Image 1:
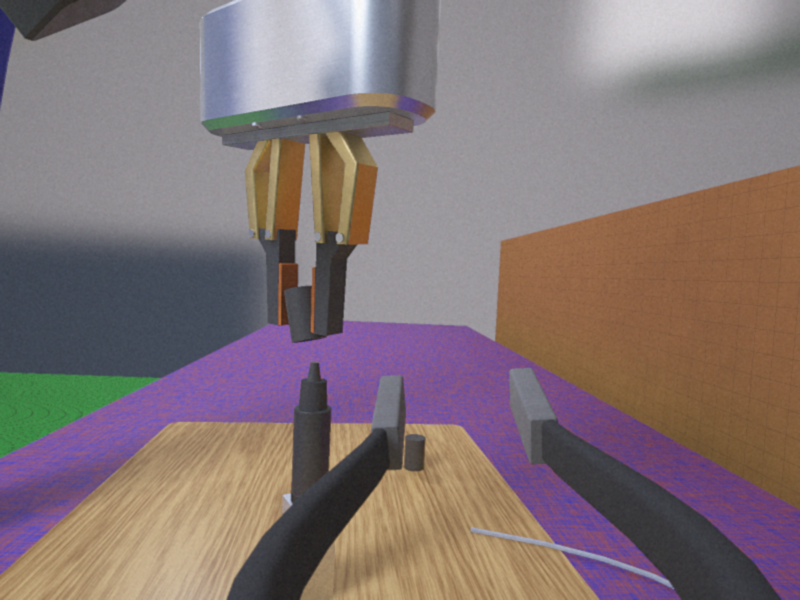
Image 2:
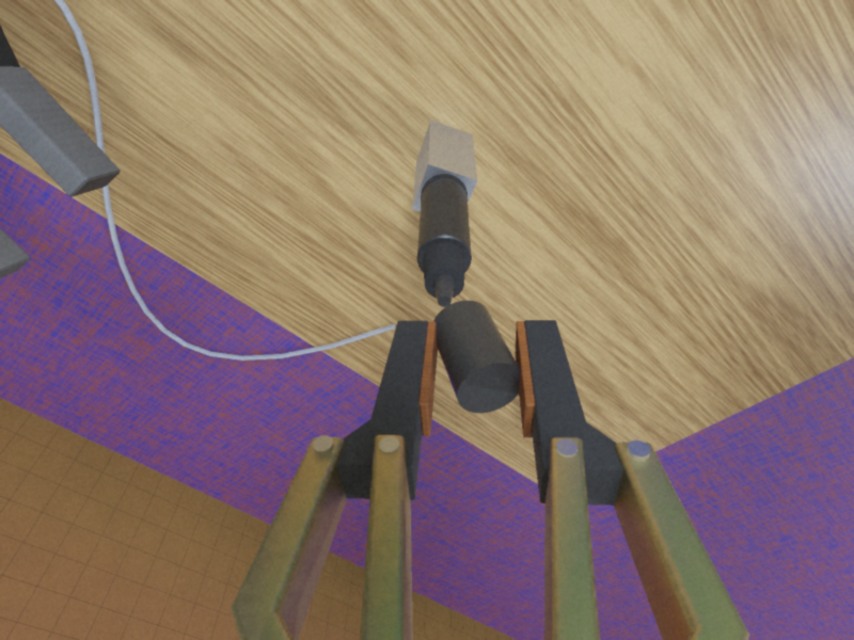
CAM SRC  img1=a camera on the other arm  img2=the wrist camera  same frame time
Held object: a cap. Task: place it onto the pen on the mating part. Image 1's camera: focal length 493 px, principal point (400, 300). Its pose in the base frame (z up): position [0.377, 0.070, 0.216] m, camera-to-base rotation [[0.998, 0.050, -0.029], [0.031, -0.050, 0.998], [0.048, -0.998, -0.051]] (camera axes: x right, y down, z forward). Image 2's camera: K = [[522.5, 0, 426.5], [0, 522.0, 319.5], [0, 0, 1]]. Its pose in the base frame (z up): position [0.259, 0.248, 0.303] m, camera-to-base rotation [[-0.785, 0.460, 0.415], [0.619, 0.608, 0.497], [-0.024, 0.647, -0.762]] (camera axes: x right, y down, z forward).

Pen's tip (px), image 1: (314, 362)
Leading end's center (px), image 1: (309, 340)
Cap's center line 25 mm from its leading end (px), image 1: (302, 295)
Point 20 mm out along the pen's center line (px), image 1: (316, 325)
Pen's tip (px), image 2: (444, 301)
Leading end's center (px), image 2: (460, 324)
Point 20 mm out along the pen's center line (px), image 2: (444, 342)
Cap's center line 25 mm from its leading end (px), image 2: (486, 379)
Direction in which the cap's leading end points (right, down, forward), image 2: [-0.24, -0.61, 0.75]
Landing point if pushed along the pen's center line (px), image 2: (459, 301)
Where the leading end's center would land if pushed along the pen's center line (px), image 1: (308, 360)
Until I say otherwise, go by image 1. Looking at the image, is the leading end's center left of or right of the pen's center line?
Left
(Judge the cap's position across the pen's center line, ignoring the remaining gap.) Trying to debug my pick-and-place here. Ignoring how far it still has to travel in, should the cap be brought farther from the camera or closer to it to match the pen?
Closer
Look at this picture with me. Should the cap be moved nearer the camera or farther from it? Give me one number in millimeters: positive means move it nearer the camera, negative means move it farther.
+4 mm
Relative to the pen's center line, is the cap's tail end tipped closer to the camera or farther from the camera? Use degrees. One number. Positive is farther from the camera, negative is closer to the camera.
11
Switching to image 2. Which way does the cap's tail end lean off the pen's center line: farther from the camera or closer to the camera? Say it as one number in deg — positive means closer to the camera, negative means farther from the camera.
1
